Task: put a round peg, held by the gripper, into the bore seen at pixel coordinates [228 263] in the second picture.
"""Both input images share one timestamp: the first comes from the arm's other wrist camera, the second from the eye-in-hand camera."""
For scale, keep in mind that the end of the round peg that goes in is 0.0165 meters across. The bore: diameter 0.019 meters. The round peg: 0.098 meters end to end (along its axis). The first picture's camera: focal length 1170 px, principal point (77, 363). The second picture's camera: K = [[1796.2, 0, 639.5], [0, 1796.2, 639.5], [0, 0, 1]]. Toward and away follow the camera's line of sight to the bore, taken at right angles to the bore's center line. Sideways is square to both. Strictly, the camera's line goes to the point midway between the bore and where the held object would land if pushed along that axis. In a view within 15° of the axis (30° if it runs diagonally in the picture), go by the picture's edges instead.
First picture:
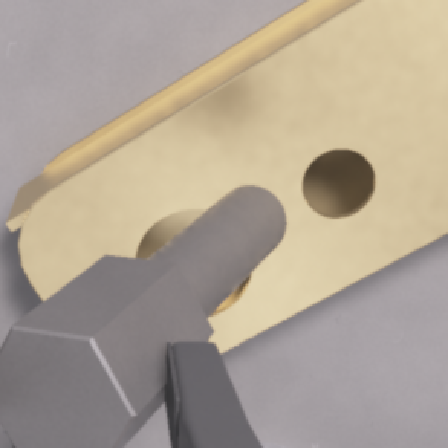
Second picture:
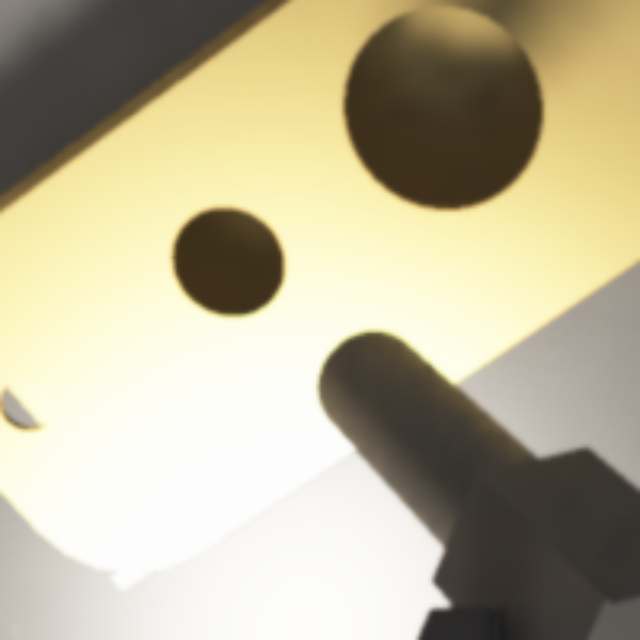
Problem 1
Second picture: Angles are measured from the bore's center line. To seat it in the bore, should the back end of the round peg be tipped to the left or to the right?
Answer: left
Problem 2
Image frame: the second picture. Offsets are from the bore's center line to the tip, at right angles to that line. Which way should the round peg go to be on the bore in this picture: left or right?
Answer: left
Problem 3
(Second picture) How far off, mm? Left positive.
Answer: -25.8 mm
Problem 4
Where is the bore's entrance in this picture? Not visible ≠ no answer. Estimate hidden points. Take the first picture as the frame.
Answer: (338, 184)
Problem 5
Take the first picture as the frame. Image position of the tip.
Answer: (251, 220)
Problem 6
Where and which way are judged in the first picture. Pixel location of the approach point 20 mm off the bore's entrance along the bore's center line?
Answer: (348, 209)
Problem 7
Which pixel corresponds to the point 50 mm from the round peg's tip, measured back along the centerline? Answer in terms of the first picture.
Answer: (168, 296)
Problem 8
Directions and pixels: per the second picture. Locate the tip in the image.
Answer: (370, 383)
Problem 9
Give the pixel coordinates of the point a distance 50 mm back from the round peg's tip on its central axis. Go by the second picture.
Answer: (499, 512)
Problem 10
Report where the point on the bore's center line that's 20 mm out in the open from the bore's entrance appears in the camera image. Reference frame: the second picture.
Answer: (212, 298)
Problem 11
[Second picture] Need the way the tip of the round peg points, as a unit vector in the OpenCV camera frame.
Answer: [-0.44, -0.43, 0.79]
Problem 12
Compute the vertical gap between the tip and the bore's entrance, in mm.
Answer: 45.4 mm
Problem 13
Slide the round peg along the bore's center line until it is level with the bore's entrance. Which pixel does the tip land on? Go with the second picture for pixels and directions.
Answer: (385, 293)
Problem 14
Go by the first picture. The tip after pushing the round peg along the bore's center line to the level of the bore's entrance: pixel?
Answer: (242, 160)
